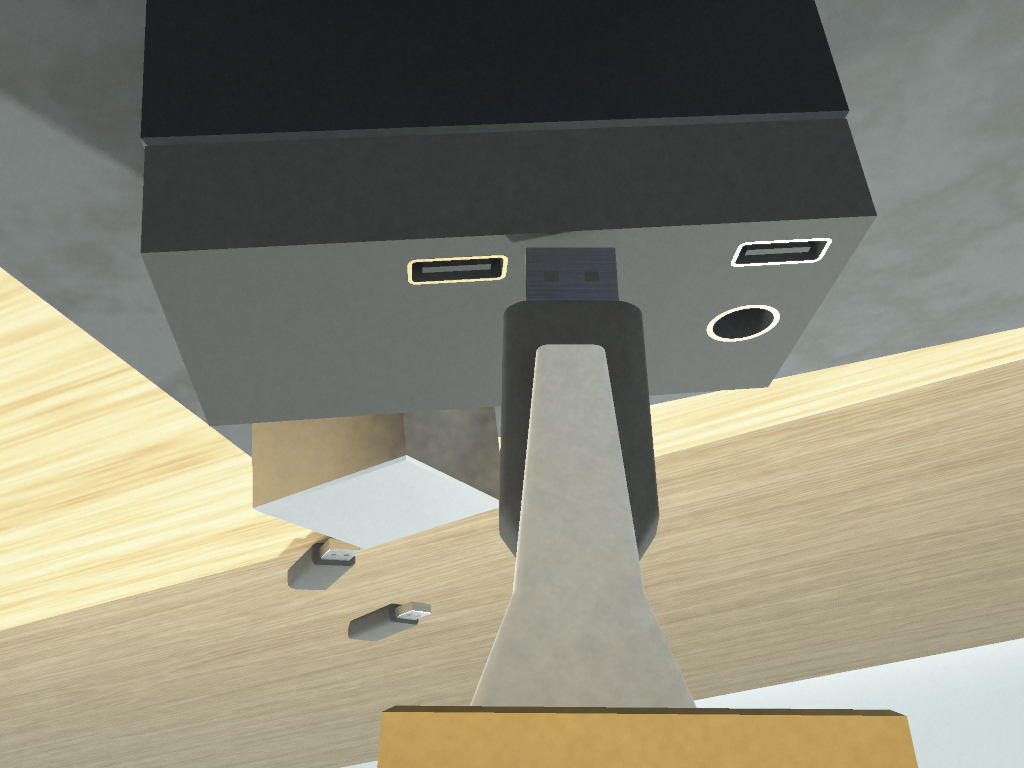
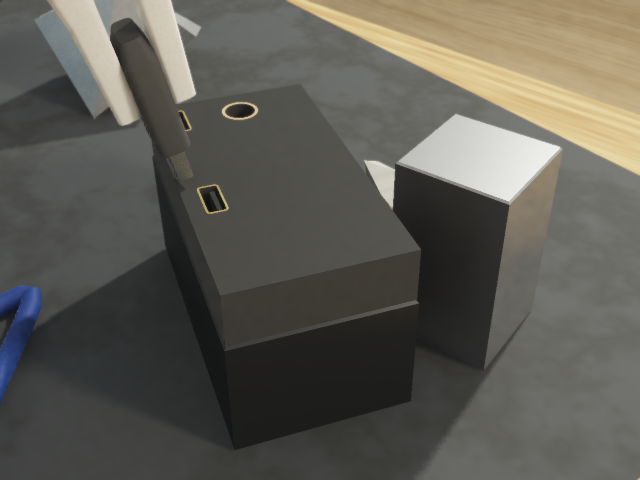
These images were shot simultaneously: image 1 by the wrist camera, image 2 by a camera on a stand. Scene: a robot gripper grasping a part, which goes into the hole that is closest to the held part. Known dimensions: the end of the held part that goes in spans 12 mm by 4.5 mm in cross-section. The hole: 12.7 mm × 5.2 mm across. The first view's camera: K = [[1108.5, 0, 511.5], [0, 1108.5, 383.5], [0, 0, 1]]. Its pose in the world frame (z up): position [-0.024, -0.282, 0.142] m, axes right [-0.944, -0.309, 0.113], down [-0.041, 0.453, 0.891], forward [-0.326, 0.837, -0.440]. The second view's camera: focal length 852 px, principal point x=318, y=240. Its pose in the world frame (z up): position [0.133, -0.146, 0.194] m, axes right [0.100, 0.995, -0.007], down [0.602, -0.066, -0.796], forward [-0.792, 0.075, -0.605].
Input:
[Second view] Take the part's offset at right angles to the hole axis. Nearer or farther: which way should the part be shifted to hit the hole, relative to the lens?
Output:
Nearer

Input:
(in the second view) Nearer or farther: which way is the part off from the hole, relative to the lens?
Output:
Farther

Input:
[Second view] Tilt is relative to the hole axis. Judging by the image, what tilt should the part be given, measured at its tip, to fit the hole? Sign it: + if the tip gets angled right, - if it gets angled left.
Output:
-11°

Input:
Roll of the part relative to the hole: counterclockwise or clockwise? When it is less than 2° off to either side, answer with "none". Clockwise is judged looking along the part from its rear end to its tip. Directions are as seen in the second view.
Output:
Counterclockwise

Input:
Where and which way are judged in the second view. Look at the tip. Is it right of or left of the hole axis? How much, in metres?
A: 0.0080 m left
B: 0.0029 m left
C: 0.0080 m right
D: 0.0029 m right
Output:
A

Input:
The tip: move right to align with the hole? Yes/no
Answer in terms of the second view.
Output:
Yes

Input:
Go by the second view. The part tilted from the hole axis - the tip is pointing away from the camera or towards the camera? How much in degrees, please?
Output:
Away, 10°

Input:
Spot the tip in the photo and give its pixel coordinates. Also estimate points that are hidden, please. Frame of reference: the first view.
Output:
x=570, y=258

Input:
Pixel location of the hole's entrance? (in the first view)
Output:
x=457, y=269

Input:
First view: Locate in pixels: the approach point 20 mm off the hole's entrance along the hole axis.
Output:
x=471, y=398

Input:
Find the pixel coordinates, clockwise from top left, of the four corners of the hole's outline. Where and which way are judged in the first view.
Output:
x=411, y=262, x=504, y=257, x=501, y=277, x=412, y=282

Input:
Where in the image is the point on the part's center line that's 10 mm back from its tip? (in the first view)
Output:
x=571, y=312

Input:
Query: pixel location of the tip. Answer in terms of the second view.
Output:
x=180, y=167

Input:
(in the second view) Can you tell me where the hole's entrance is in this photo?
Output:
x=212, y=198

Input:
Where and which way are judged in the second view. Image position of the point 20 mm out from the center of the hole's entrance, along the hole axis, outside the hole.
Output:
x=206, y=137

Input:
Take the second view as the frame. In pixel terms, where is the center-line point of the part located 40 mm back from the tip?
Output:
x=135, y=56

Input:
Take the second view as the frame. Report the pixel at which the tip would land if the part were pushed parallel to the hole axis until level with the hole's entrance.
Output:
x=181, y=175

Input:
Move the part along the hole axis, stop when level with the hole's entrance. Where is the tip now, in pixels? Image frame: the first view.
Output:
x=567, y=241
